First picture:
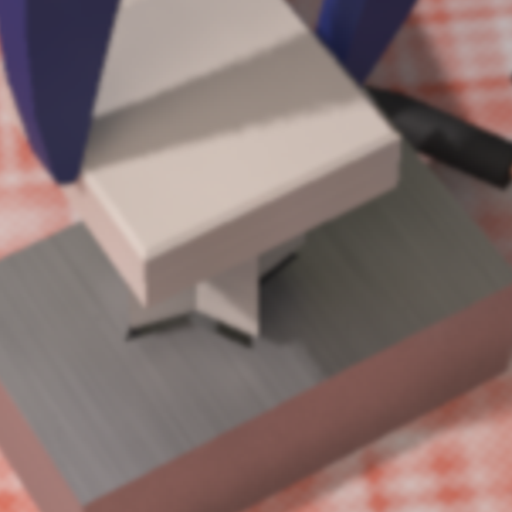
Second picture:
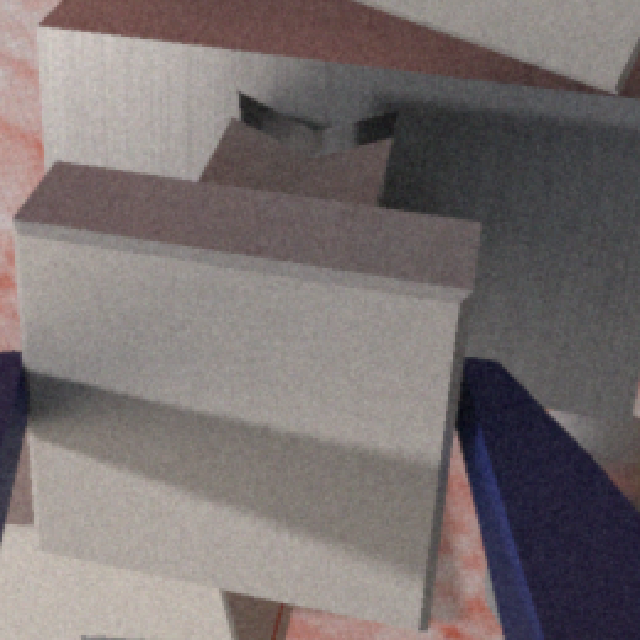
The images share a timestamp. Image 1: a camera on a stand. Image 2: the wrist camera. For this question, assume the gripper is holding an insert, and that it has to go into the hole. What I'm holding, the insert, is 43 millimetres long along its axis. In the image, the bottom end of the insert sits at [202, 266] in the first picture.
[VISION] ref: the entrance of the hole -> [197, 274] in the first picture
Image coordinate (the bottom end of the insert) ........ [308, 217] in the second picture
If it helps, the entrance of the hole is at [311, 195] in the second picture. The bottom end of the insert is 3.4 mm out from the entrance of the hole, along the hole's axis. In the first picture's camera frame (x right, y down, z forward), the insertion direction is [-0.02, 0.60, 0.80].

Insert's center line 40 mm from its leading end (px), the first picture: [198, 106]
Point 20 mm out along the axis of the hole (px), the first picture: [195, 199]
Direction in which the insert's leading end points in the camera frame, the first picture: [-0.02, 0.60, 0.80]
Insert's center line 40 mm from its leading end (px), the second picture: [233, 423]
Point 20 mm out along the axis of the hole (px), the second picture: [279, 282]
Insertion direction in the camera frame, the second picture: [0.23, -0.44, 0.87]
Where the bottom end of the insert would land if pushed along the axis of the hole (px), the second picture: [313, 203]
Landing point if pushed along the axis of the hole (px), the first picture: [202, 278]

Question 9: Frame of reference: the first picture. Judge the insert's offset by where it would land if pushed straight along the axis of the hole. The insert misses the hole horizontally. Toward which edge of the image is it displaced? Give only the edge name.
right

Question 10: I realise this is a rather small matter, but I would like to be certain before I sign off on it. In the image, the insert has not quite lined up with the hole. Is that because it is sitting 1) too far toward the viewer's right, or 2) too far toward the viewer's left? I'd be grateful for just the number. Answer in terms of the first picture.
1

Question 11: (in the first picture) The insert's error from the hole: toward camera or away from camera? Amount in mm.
Toward camera, 0.9 mm.

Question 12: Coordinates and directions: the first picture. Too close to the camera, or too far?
Too close.

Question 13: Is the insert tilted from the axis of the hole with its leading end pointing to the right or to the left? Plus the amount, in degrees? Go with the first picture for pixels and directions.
0.0°
